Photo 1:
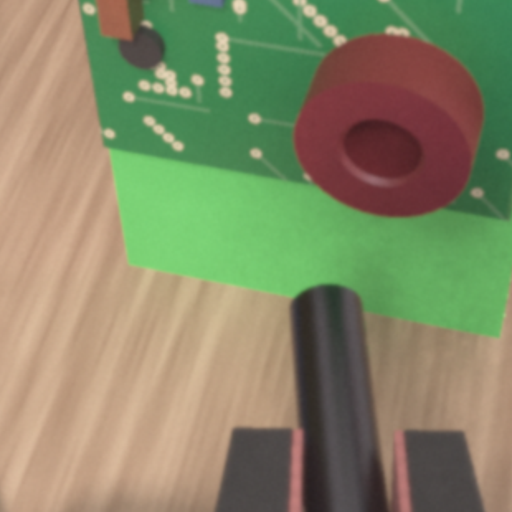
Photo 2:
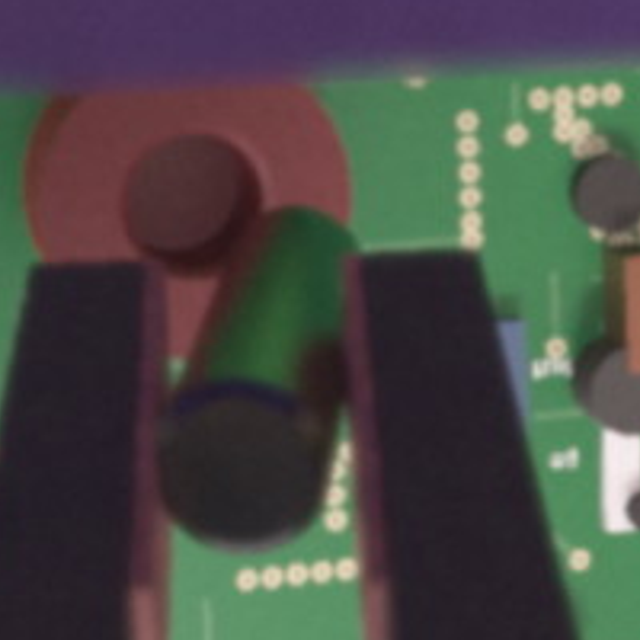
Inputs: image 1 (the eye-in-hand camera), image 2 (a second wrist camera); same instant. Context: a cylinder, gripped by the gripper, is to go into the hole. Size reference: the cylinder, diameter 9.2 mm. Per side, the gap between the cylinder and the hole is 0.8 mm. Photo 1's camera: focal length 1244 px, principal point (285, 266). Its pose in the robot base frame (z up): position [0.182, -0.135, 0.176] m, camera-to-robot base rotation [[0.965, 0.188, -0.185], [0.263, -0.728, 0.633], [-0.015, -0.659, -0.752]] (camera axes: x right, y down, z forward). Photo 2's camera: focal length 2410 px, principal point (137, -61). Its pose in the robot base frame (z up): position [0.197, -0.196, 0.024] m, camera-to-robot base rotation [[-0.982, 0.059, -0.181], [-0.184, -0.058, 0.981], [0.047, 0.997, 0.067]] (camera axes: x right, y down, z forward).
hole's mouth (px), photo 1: (380, 153)
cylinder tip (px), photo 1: (325, 303)
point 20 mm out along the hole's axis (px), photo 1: (347, 259)
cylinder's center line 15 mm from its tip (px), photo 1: (335, 401)
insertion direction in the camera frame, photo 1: [0.26, -0.73, 0.63]
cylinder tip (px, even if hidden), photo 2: (296, 269)
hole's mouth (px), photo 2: (198, 202)
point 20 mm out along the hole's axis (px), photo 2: (257, 249)
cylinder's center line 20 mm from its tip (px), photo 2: (274, 349)
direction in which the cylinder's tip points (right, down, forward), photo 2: [0.13, -0.10, 0.99]
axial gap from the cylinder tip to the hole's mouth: 27.8 mm
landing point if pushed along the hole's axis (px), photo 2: (208, 201)
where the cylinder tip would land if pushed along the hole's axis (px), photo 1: (374, 152)

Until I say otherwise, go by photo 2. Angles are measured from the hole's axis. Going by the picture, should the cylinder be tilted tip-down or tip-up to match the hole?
tip-down

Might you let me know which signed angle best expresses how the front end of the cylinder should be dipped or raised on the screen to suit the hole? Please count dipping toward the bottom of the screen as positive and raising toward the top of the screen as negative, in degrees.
+2°

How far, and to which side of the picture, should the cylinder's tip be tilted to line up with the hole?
18° to the left

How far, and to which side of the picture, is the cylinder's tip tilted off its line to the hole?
18° to the right

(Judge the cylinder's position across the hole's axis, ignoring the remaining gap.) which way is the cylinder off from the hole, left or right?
right

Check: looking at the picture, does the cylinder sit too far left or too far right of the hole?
Too far right

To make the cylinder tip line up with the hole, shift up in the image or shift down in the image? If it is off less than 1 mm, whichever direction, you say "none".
none
